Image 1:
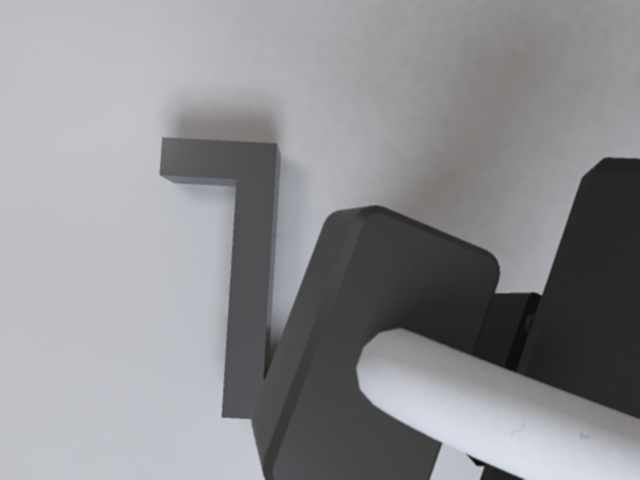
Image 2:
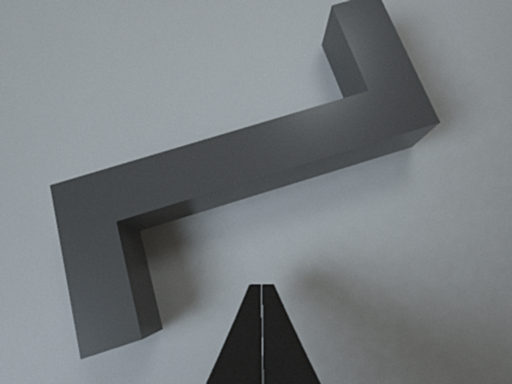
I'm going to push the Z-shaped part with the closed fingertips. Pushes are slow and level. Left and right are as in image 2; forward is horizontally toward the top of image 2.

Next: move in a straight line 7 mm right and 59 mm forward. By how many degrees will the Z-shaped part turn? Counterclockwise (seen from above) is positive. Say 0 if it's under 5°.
9

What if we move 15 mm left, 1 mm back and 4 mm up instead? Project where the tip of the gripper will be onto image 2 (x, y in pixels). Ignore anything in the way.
[206, 297]

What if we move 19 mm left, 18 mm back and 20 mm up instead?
[179, 378]

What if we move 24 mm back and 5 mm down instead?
[262, 379]
